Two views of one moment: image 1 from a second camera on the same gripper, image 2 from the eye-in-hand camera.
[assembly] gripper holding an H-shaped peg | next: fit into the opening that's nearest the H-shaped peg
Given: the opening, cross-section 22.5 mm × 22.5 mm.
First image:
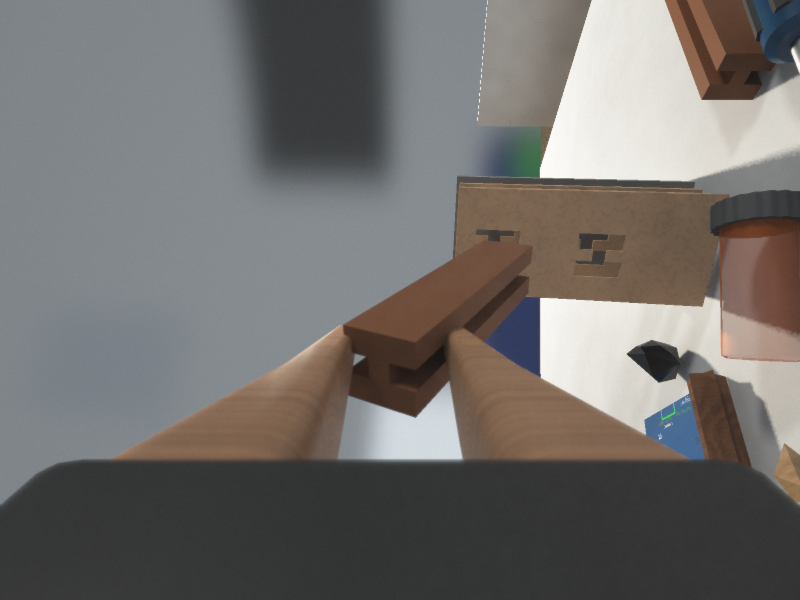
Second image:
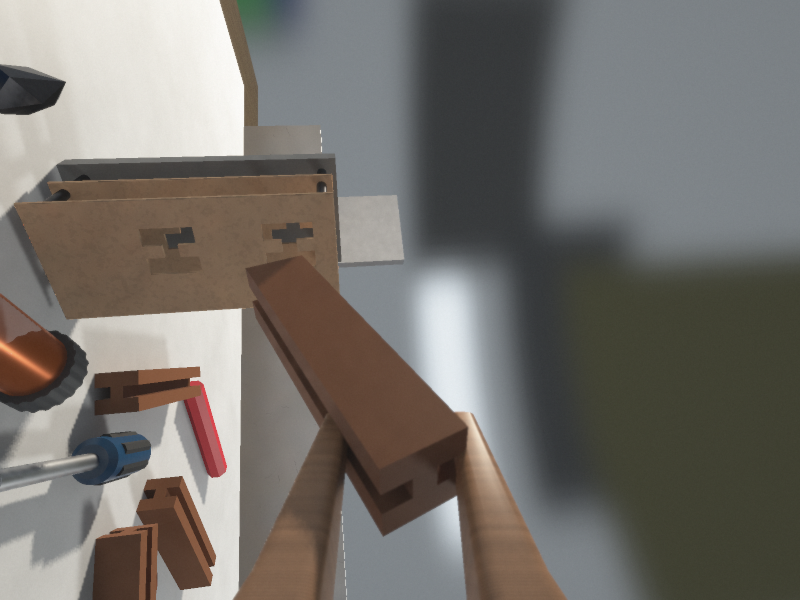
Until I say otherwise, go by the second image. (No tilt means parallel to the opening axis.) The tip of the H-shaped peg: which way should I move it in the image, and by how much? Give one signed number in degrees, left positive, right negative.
-21°
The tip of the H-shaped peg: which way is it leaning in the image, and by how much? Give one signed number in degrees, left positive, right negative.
21°
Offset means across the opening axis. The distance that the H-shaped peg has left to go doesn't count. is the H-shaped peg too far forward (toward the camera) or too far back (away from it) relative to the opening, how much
too far back, 1.4 mm
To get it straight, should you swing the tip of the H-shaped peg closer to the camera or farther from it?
closer
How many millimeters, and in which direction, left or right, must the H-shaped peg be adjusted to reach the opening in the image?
1.8 mm, right
